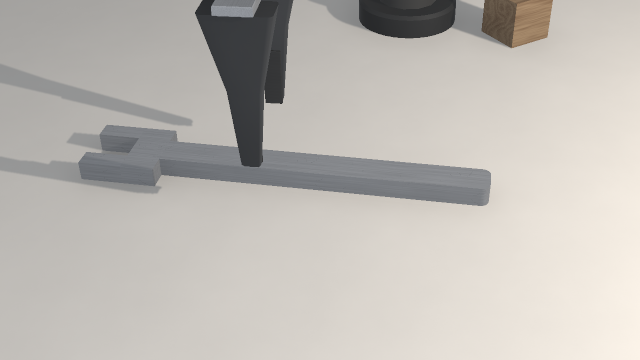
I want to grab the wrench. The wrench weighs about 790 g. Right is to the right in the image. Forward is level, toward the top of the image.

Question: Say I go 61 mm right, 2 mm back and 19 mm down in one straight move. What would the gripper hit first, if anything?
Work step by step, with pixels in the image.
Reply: Path of the gripper's tip: [264, 130] to [354, 154]
Height above the table: 37 mm to 18 mm
Nothing is in the way.
Answer: Nothing
